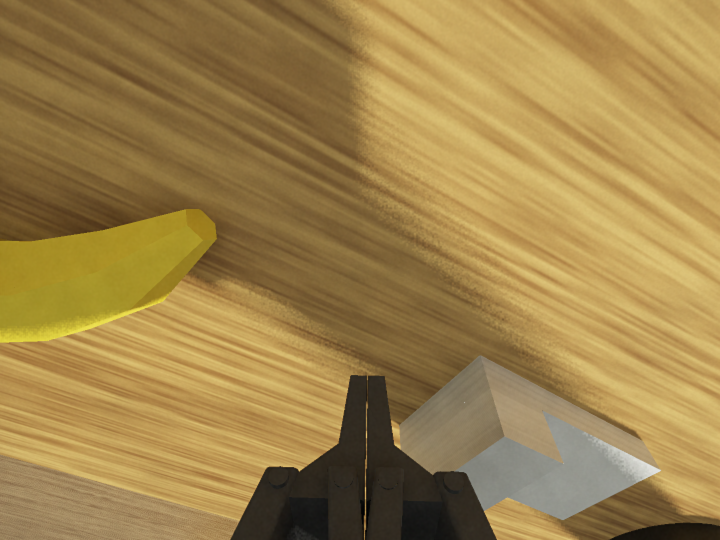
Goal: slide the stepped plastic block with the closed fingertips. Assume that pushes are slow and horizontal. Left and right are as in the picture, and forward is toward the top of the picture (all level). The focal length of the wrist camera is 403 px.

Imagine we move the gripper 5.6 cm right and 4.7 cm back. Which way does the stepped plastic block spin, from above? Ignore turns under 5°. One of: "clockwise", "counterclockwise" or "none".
none

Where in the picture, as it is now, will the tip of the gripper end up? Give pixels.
(513, 483)

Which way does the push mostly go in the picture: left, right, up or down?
right

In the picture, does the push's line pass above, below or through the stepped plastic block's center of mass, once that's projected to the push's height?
Through it

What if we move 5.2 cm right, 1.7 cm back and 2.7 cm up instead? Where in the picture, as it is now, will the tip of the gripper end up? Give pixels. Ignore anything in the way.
(547, 523)

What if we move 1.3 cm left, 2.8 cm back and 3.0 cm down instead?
(335, 384)
